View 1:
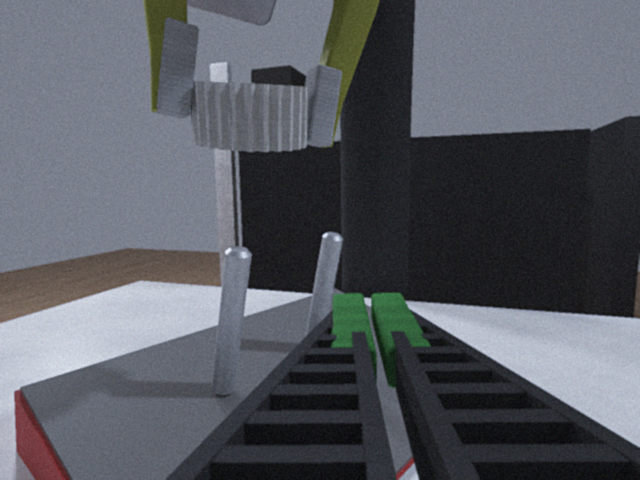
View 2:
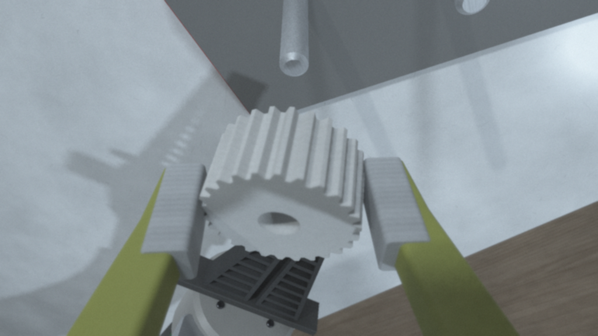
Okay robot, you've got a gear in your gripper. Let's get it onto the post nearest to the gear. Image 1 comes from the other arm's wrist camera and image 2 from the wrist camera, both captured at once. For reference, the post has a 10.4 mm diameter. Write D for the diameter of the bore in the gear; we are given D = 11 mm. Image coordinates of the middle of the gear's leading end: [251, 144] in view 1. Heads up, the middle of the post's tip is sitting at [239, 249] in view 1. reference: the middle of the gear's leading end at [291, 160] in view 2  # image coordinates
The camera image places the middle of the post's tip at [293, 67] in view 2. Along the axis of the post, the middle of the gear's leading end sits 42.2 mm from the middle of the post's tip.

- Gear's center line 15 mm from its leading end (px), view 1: [250, 101]
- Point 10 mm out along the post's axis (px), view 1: [241, 225]
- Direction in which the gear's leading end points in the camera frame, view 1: [-0.05, 0.94, 0.34]
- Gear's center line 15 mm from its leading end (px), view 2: [282, 204]
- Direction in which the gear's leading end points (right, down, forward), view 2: [0.14, -0.78, 0.61]
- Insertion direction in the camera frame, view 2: [0.01, -0.79, 0.62]
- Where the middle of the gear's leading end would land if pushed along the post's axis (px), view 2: [293, 68]
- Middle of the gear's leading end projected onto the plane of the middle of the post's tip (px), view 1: [239, 249]
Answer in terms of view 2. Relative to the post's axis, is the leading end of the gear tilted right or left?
Right
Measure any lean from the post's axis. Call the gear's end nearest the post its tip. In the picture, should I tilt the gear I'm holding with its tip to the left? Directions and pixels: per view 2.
Yes
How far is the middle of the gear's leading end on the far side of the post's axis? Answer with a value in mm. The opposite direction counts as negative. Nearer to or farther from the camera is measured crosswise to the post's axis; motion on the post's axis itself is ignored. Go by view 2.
0
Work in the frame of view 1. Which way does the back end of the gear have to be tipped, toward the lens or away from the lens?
Away from the lens
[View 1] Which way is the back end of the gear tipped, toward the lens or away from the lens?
Toward the lens
